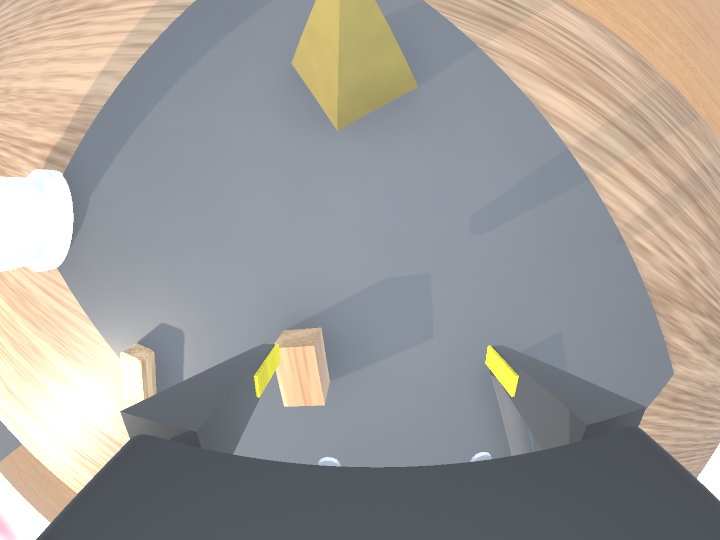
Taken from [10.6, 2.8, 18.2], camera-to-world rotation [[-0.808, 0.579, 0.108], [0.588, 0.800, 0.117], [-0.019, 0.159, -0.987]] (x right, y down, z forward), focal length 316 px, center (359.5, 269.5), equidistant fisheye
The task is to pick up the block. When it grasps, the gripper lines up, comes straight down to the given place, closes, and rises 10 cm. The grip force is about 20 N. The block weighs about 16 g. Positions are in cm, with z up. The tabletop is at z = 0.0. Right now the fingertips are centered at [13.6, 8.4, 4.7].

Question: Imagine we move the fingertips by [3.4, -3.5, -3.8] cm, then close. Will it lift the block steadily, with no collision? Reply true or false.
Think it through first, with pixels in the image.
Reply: Open fingertips: [221, 310] and [385, 316]
Their height above the table: 0.9 cm
Way in: clear.
Between the pads: nothing. They close 0.6 cm to the side of it.
Answer: false
